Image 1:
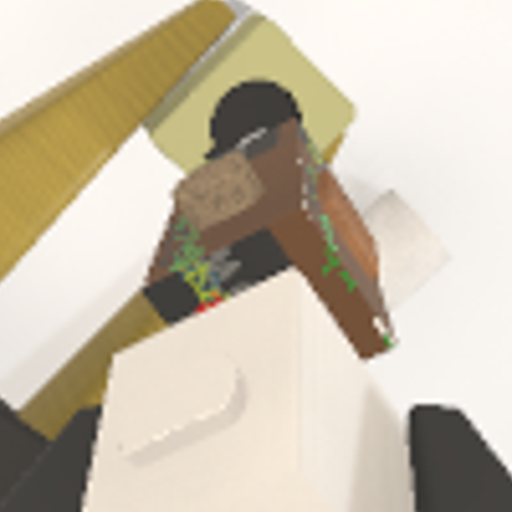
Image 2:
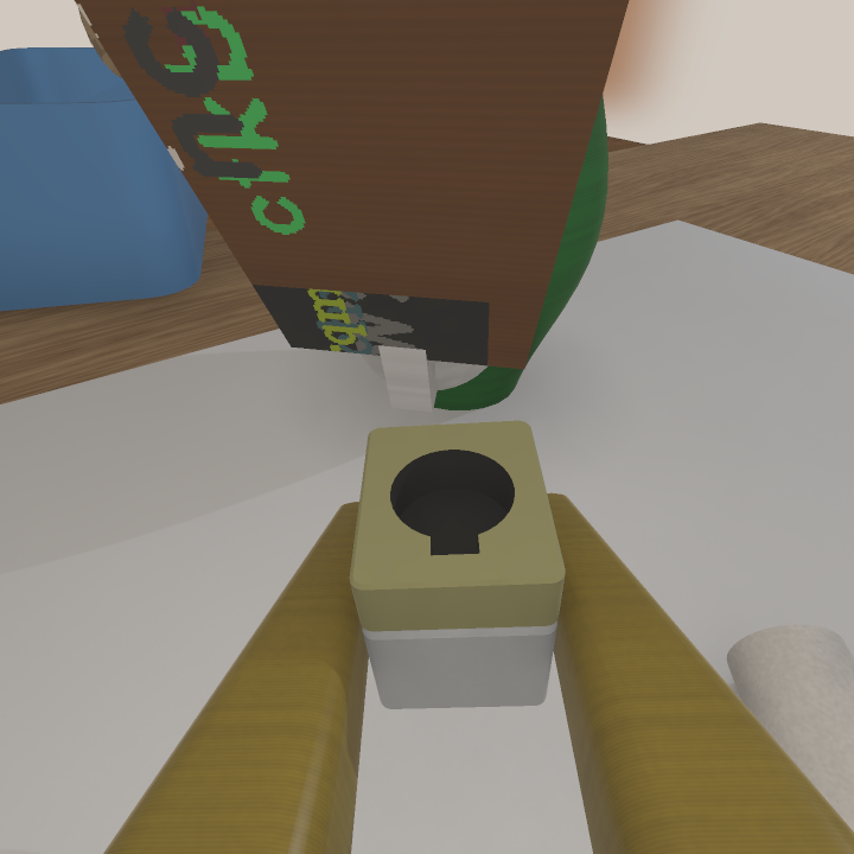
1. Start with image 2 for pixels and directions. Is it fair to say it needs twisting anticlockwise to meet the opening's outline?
Yes

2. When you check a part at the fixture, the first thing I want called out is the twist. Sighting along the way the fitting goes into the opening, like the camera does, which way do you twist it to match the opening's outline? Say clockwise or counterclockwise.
counterclockwise

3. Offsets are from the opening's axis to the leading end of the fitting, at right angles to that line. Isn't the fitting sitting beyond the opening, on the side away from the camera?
No

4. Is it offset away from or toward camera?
Toward

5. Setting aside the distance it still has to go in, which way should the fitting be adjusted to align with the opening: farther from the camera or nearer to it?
Farther

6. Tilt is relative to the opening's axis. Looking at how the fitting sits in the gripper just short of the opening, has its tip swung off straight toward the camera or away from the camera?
Its tip has swung 19° away from the camera.

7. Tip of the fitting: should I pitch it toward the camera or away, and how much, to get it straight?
Toward, 19°

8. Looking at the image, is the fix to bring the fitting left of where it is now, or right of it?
The fix is to bring it right.

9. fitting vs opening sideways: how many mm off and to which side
1 mm, left

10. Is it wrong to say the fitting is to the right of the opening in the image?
Yes
